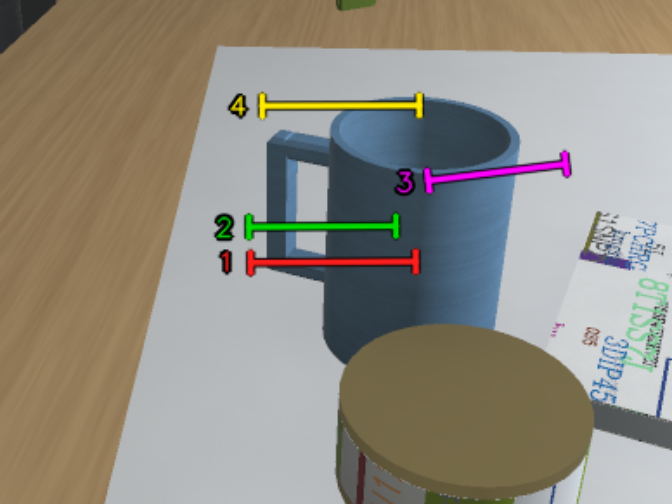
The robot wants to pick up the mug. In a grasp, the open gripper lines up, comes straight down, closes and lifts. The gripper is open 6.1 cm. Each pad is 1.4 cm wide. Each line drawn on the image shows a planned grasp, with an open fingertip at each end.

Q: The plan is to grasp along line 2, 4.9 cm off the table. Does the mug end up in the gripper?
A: Yes.
